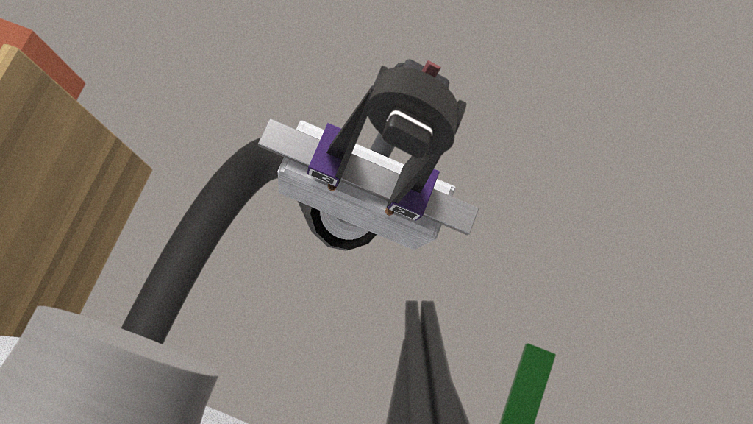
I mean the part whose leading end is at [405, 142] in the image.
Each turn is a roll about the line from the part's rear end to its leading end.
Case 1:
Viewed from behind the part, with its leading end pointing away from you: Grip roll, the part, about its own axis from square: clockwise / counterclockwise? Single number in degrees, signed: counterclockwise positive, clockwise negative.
4.7
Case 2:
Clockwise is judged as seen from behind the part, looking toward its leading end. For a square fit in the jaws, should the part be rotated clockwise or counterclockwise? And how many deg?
clockwise, 4.7°
